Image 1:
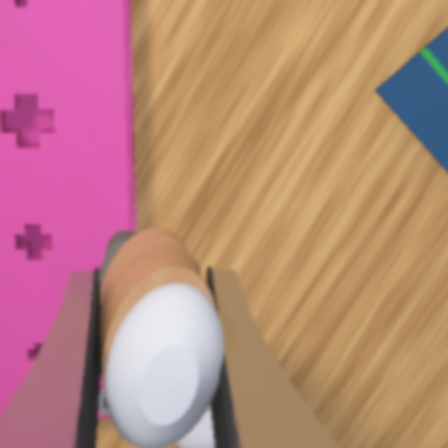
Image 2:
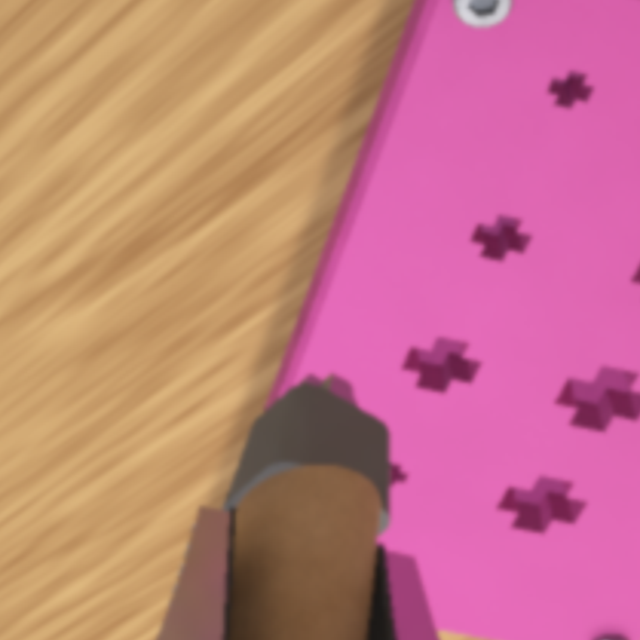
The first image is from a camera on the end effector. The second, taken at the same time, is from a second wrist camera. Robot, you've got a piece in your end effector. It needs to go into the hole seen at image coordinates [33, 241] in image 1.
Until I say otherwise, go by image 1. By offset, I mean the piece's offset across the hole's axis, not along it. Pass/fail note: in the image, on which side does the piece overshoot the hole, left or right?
Right
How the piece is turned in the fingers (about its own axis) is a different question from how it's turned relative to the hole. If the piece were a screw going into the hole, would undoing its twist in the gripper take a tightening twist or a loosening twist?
It would take a loosening twist of 16.6 degrees.
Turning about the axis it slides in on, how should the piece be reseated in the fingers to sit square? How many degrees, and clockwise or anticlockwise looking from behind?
16.6 degrees anticlockwise
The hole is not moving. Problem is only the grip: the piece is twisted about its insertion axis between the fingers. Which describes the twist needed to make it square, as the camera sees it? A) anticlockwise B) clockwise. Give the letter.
A
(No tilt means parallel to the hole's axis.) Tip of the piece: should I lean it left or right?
Right.
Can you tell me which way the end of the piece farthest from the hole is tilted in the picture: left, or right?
Right
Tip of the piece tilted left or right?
Left
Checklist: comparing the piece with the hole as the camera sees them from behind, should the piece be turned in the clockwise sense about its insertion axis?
No
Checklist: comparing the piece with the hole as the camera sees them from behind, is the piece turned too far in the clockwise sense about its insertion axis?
Yes
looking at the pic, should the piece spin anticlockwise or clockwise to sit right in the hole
anticlockwise
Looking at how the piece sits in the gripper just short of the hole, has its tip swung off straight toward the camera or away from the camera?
Its tip has swung 7.6° away from the camera.
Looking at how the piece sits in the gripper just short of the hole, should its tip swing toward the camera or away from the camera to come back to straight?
Its tip should swing 7.6° toward the camera.
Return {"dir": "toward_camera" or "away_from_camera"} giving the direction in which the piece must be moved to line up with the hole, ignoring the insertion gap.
{"dir": "away_from_camera"}
